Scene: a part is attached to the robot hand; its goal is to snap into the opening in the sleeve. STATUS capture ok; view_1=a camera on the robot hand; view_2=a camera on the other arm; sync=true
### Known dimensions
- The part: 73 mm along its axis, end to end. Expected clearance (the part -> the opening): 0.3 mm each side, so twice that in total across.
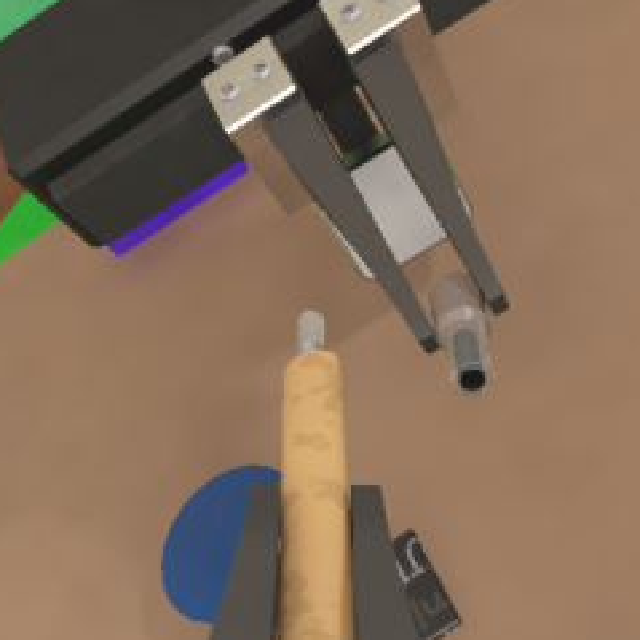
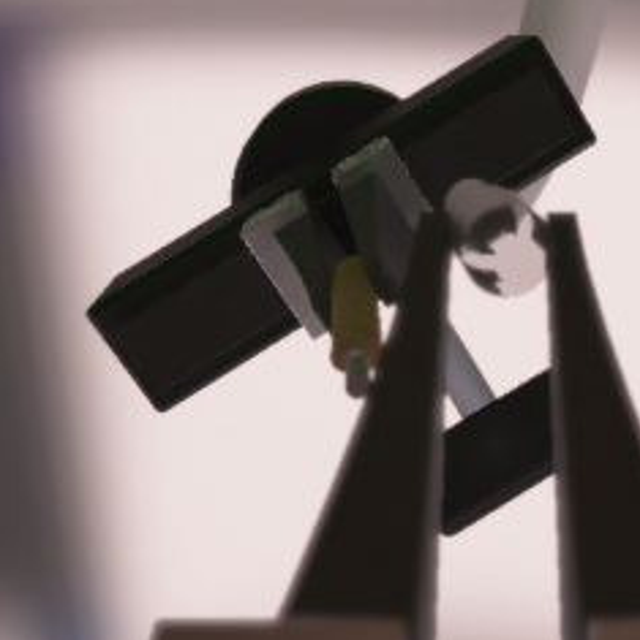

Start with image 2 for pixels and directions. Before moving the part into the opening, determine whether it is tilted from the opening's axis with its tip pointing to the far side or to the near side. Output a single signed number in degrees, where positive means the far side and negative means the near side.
0

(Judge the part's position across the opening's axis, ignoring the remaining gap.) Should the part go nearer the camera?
Yes

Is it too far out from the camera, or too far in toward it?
Too far out from the camera, 24 mm.

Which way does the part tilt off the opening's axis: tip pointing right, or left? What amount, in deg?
left, 1 degree

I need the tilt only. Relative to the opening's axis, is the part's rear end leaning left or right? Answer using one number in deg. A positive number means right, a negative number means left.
1
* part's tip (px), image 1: (310,321)
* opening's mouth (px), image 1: (472,380)
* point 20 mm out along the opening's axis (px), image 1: (485,448)
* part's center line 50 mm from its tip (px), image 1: (315,530)
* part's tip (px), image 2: (358,387)
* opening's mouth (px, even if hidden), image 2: (471,205)
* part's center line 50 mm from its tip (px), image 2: (355,297)
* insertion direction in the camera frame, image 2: [0.17, 0.15, -0.98]
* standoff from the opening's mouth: 0.009 m
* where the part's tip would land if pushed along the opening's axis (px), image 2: (359,408)
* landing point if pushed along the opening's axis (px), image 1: (311,294)
